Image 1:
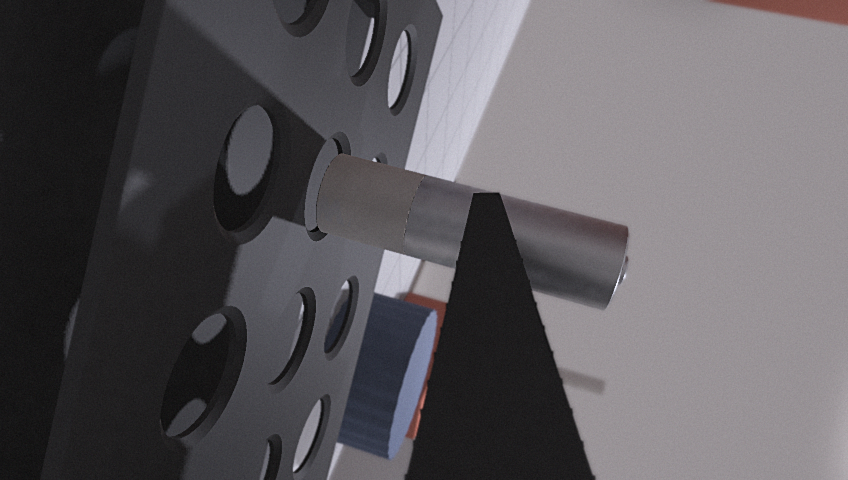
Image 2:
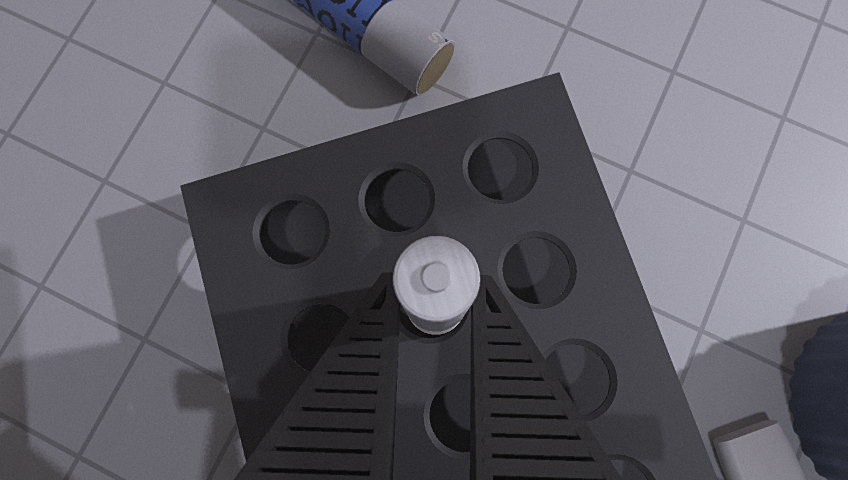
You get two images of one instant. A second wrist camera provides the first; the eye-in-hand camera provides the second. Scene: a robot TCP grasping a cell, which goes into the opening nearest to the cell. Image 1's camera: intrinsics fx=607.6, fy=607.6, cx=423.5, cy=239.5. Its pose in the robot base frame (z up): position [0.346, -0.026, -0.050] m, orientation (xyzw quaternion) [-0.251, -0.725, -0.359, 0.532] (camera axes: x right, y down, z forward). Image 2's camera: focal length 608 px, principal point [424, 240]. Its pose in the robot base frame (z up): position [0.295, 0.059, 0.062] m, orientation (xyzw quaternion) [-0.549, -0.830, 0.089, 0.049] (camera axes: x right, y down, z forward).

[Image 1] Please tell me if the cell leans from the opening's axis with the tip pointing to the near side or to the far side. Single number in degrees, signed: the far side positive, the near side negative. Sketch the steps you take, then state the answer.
If it were straight, the cell would be seen about 70° from end-on
It's seen about 70° from end-on
Its tail end leans 70 - 70 = 0°
Answer: 0
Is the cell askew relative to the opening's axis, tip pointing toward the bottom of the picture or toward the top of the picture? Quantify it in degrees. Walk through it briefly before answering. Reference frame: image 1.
Tip at [331, 192]
50 mm back along its center line: [617, 268]
If it were straight, that would be at [617, 266]
The difference has a component of 2.4 px toward the bottom of the picture
At about 6.19 px/mm, that's 2.4 / 6.19 = 0.4 mm
Its tail end leans asin(0.4 / 50) = 0° that way
Answer: 0 deg
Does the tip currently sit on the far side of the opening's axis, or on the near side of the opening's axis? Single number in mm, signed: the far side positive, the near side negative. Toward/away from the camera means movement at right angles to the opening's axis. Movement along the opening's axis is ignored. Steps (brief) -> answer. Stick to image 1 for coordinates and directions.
Tip at [331, 192], opening at [329, 187]
Gap along the axis ≈ 0.2 mm
Pushed straight in, it lands at [330, 192]
Its miss has a component of 2.5 px to the far side
Scale that way ≈ 1.96 px/mm
Offset = 2.5 / 1.96 = 1.3 mm
Answer: 1.3
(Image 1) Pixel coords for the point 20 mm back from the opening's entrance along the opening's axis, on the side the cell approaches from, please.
[439, 215]
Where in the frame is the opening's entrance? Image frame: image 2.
[429, 303]
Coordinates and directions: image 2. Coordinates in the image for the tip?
[435, 305]
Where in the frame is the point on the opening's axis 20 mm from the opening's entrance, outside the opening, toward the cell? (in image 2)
[428, 294]
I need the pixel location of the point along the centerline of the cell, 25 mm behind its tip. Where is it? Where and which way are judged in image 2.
[435, 294]
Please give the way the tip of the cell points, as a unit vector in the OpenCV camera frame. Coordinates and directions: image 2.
[0.02, 0.19, 0.98]
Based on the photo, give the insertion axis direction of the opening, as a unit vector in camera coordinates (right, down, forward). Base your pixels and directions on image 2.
[0.02, 0.20, 0.98]
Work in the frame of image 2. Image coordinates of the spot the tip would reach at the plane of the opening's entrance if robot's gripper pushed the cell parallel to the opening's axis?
[435, 305]
